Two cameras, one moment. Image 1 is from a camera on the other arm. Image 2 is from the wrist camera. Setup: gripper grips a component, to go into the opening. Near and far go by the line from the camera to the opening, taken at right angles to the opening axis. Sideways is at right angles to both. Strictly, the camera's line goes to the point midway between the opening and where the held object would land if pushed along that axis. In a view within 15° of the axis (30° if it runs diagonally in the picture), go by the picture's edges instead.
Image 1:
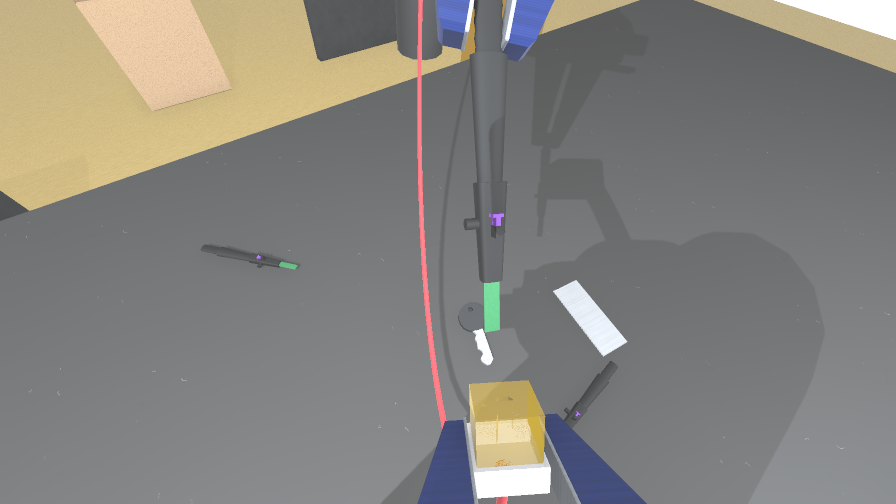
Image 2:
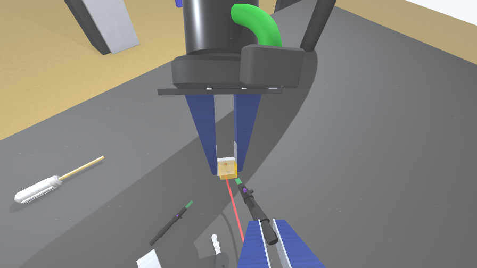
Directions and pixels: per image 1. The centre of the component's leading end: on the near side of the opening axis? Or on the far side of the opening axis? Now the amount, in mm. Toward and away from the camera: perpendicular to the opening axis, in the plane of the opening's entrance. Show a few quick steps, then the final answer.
Image 1: tip at [491, 330], opening at [504, 398]
Image 2: tip at [237, 179], opening at [229, 172]
Let g be the gap along the axis, d the offset away from image 1's camera, and s the offset to the right in image 1
s ≈ -3.5 mm
In image 1 it looks 16.8 mm out along the axis: 0.8 g + 0.6 d + 0.01 s = 16.8
In image 2 it looks 3.6 mm across the axis (right is positive): -0.57 d - 0.82 s = 3.6
Solving: g = 22.0 mm, d = -1.3 mm
Final answer: 1.3 mm to the near side

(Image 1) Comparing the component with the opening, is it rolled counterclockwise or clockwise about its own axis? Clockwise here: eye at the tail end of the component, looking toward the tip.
Counterclockwise
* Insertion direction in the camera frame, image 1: [0.04, 0.97, 0.23]
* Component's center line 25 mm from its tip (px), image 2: [244, 191]
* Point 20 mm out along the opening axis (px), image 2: [232, 179]
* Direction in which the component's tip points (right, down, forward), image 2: [-0.24, -0.15, 0.96]
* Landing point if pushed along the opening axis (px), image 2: [232, 171]
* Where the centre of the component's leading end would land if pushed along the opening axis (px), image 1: [491, 400]
